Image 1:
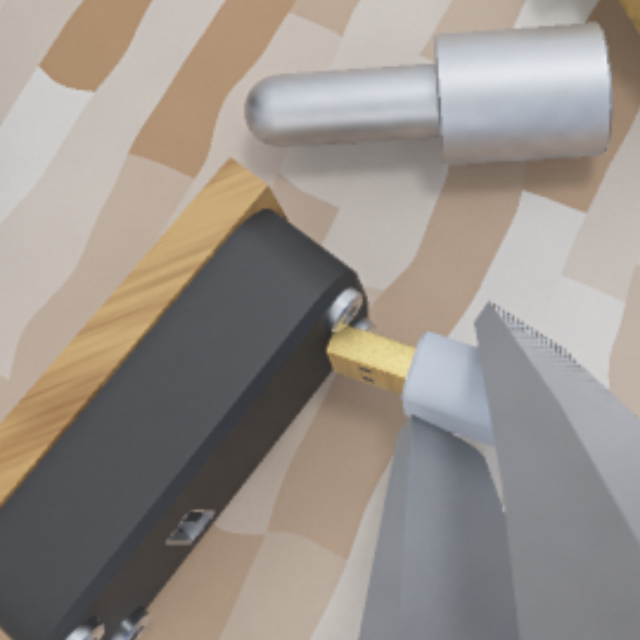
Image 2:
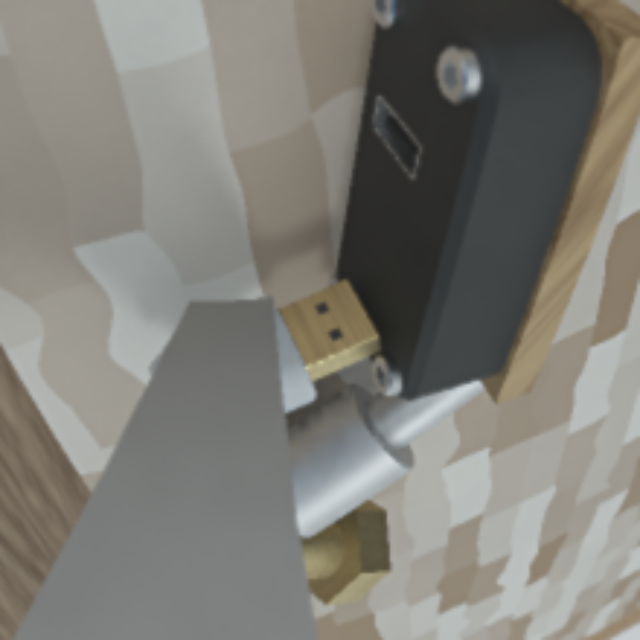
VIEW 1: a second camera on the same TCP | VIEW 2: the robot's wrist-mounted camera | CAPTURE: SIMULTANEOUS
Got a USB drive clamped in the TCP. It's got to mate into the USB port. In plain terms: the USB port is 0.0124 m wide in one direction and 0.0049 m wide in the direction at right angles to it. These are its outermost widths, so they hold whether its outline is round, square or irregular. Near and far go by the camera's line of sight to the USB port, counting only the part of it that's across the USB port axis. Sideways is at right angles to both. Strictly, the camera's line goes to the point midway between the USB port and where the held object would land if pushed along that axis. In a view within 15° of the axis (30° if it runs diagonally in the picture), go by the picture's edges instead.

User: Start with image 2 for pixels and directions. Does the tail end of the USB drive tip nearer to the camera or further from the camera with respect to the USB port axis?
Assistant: Further
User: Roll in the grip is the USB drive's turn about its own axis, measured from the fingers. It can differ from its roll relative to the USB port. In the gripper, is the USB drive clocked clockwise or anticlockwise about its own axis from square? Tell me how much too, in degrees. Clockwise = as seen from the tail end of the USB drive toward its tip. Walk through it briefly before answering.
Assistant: Across its tip, its midline runs from (349, 285) to (381, 343)
Square in the fingers, that would run from (353, 297) to (377, 331)
So it's rolled about 27° clockwise
Answer: Clockwise, 27 deg
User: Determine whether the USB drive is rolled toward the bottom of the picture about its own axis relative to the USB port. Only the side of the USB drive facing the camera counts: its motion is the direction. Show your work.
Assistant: Across its tip, its midline runs from (349, 285) to (381, 343)
Matched to the USB port, that would run from (349, 287) to (380, 341)
So it's rolled about 5° toward the bottom of the picture
Answer: Yes
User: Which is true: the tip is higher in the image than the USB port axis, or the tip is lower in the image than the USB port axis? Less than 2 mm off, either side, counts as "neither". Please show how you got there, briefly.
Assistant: Tip at (364, 313), USB port at (395, 135)
Gap along the axis ≈ 0.9 mm
Pushed straight in, it lands at (370, 312)
Its miss has a component of 168.4 px toward the bottom of the picture
Scale that way ≈ 6.93 px/mm
Offset = 168.4 / 6.93 = 24.3 mm
Answer: Lower
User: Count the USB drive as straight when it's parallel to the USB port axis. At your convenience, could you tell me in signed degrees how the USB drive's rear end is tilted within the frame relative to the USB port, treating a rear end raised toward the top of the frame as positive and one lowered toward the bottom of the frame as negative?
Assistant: -13°
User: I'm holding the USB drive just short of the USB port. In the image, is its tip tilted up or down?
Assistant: Up
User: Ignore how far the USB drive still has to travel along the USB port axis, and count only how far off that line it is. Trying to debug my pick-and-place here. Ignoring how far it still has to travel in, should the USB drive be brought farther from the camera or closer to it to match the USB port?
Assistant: Closer
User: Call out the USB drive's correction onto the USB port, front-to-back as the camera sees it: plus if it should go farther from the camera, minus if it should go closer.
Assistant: -20.2 mm
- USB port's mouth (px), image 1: (191, 526)
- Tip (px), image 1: (334, 347)
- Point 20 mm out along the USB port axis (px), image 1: (300, 624)
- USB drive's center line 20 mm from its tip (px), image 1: (468, 392)
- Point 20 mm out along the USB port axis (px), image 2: (253, 155)
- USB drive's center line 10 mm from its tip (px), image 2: (305, 340)
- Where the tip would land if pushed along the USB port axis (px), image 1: (329, 343)
